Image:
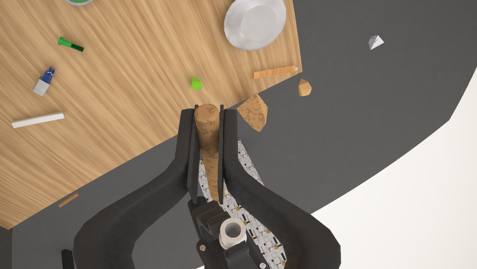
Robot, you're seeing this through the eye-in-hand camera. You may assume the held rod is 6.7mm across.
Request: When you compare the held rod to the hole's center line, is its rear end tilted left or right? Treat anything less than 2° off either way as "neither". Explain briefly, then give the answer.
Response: Leading end at (217, 195)
50 mm back along its center line: (209, 133)
If it were straight, that would be at (210, 135)
The difference has a component of 1.7 px left
At about 3.32 px/mm, that's 1.7 / 3.32 = 0.5 mm
Its rear end leans asin(0.5 / 50) = 1° that way, so its leading end points right
Answer: neither
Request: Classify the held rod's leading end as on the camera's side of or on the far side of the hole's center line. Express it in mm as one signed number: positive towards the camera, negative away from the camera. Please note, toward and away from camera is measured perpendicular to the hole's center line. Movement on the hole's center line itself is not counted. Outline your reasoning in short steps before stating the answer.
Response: Leading end at (217, 195), hole at (233, 230)
Gap along the axis ≈ 17.2 mm
Pushed straight in, it lands at (219, 206)
Its miss has a component of 24.0 px away from the camera
Scale that way ≈ 1.83 px/mm
Offset = 24.0 / 1.83 = 13.1 mm
Answer: -13.1
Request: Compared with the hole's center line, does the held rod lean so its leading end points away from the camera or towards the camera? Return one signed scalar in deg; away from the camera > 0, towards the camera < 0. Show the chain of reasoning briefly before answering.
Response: Leading end at (217, 195)
50 mm back along its center line: (209, 133)
If it were straight, that would be at (210, 135)
The difference has a component of 1.3 px away from the camera
At about 2.76 px/mm, that's 1.3 / 2.76 = 0.5 mm
Its rear end leans asin(0.5 / 50) = 1° that way, so its leading end points towards the camera
Answer: -1
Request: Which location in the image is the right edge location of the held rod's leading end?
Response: (223, 195)
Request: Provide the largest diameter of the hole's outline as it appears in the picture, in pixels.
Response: 16 px
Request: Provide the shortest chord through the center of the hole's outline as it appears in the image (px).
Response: 15 px
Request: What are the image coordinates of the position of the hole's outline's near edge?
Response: (233, 237)
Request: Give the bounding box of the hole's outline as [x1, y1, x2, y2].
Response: [225, 222, 241, 237]
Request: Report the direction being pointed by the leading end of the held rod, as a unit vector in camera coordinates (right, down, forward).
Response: [-0.02, 0.57, 0.82]
